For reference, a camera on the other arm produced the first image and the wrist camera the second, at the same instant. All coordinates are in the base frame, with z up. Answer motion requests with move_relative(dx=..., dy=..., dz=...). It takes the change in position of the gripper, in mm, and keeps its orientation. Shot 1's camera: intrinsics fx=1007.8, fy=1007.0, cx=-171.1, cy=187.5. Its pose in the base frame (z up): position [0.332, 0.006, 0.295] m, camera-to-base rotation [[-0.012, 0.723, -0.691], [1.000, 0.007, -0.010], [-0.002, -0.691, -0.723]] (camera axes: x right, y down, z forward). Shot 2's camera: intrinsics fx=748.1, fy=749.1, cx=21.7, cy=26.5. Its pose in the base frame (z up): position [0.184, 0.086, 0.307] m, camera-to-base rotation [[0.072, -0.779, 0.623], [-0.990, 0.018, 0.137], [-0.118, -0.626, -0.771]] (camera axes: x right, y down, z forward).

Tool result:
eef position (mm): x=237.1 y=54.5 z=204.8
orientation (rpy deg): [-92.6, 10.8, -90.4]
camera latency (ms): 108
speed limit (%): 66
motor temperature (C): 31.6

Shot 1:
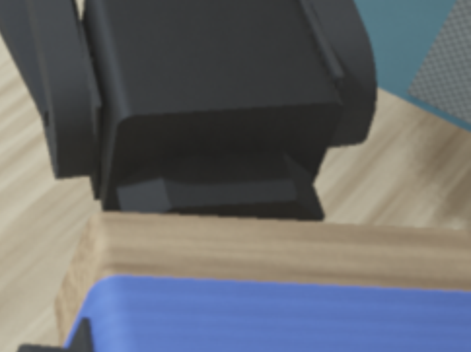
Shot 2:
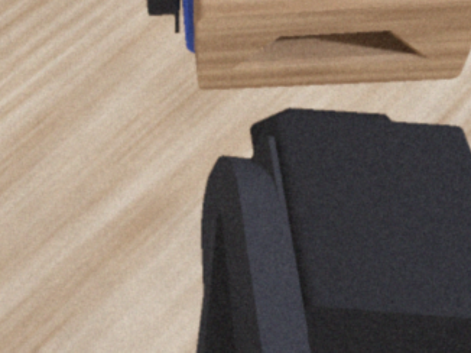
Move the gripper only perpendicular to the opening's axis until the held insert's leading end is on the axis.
move_relative(dx=0.2, dy=-1.3, dz=3.6)
